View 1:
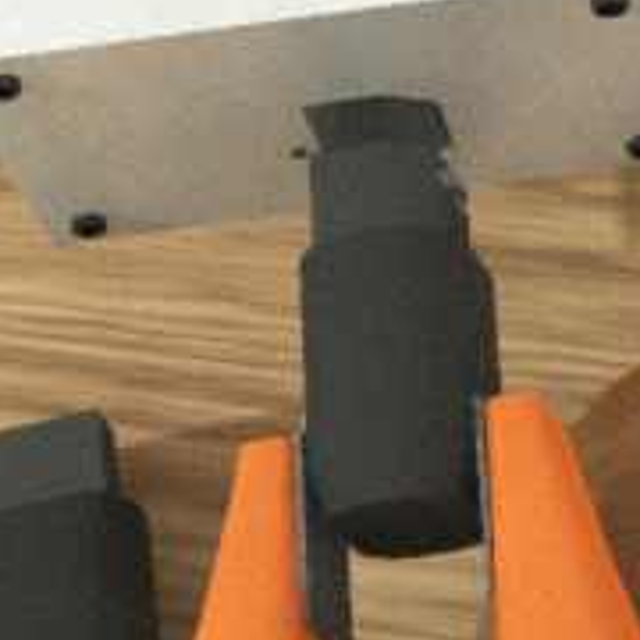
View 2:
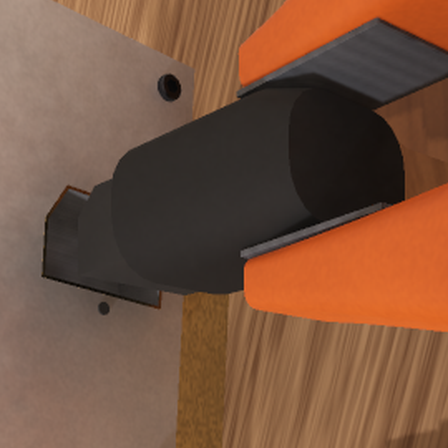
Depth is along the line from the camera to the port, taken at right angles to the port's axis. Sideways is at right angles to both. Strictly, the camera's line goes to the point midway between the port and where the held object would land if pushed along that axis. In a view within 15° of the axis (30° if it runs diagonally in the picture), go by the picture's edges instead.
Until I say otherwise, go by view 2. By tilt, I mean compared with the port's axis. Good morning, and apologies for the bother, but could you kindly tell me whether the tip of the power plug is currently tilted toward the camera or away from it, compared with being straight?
Toward

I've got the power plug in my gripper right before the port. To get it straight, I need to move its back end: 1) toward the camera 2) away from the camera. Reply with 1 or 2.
1

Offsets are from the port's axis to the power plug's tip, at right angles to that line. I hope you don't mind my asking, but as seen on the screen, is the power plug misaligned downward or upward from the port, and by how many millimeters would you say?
Downward, 0.7 mm

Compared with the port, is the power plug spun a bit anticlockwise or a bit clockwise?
anticlockwise

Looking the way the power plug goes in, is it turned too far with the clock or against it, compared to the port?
Against it

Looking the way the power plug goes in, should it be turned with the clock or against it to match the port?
With it

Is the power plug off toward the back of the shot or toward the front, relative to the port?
Toward the back

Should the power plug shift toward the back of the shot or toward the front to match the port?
Toward the front

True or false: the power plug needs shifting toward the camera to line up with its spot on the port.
True

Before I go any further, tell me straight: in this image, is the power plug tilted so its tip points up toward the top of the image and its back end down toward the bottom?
Yes

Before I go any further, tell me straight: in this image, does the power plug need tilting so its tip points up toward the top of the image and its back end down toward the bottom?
No
